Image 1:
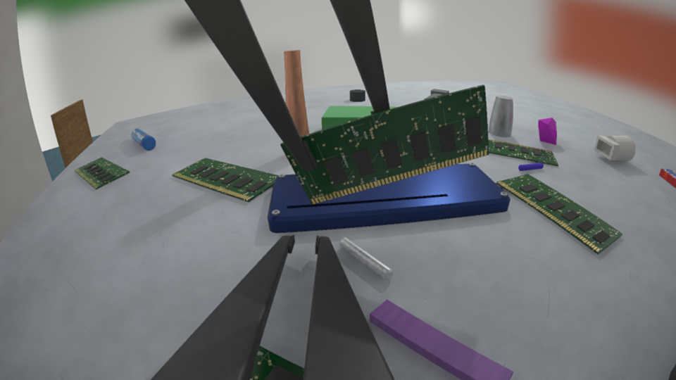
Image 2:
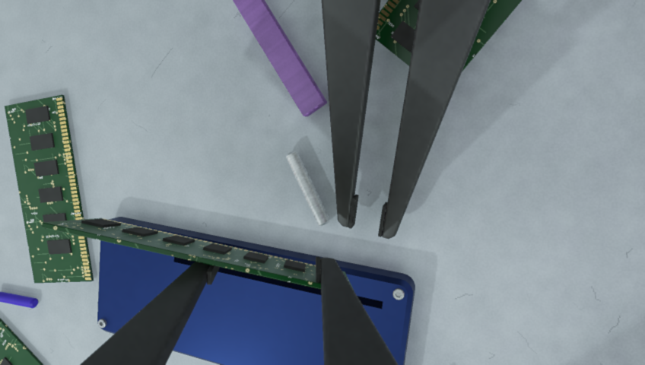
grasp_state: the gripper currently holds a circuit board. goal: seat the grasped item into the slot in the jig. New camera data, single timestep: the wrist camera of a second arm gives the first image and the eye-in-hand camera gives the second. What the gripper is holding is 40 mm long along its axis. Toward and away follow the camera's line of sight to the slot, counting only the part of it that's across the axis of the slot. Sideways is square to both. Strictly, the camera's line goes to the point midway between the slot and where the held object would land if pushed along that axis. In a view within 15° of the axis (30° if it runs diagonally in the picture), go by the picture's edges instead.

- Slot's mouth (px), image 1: (370, 201)
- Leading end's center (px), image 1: (400, 179)
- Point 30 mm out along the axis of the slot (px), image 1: (371, 154)
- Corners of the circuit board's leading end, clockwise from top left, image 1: (316, 201), (483, 154), (484, 156), (316, 203)
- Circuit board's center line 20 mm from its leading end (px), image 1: (392, 148)
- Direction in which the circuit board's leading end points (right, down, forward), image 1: [0.31, 0.72, 0.62]
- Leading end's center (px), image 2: (223, 246)
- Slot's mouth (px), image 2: (270, 280)
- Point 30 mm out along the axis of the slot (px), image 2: (238, 304)
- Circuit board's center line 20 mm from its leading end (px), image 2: (212, 252)
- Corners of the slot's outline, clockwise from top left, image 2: (176, 255), (380, 300), (379, 308), (175, 262)
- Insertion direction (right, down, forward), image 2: [0.30, -0.11, 0.95]
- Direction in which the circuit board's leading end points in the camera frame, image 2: [-0.03, 0.04, 1.00]
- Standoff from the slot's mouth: 23.0 mm
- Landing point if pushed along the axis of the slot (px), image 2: (249, 234)
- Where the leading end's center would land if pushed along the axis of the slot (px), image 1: (398, 216)
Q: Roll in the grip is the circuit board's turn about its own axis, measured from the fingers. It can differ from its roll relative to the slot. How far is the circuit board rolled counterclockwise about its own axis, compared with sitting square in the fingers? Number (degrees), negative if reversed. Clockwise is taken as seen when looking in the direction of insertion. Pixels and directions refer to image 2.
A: -12
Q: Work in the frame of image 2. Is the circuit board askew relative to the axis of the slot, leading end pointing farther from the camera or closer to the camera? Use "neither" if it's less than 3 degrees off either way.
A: Farther
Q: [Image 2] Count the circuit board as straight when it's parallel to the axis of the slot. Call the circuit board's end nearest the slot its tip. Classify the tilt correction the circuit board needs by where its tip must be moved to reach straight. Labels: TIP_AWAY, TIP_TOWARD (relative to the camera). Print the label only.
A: TIP_TOWARD
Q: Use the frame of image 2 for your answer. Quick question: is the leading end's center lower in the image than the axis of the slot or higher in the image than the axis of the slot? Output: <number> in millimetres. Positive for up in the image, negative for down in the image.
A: 22.0
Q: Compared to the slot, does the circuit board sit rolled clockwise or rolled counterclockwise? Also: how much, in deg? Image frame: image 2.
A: 5 degrees clockwise
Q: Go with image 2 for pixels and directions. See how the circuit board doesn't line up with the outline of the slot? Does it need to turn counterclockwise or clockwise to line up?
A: counterclockwise
